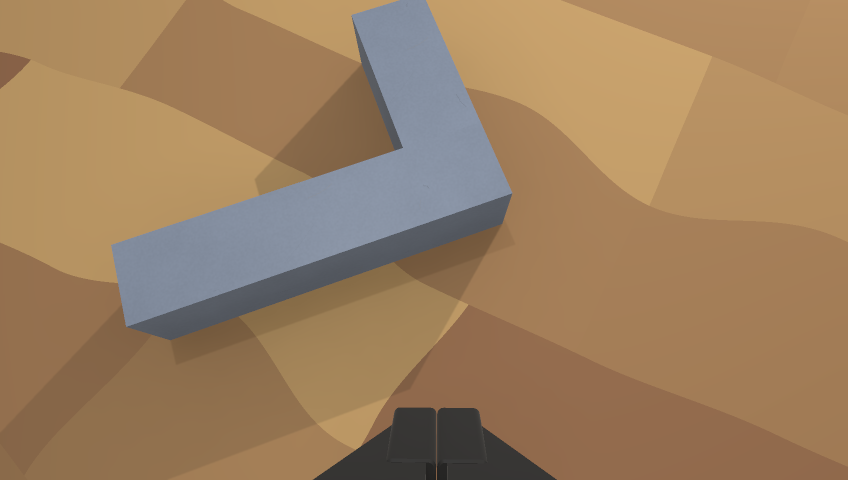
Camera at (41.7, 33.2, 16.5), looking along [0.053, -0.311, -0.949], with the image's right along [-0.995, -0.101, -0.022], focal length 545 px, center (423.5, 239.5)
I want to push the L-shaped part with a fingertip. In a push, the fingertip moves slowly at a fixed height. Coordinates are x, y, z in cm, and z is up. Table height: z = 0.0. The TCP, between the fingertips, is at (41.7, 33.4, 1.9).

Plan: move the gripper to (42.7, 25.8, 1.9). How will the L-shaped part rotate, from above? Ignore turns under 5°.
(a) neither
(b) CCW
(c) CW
b

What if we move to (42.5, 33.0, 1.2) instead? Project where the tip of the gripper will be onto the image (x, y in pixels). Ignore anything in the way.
(409, 411)

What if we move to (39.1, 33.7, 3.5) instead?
(551, 455)

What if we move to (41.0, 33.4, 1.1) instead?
(462, 431)
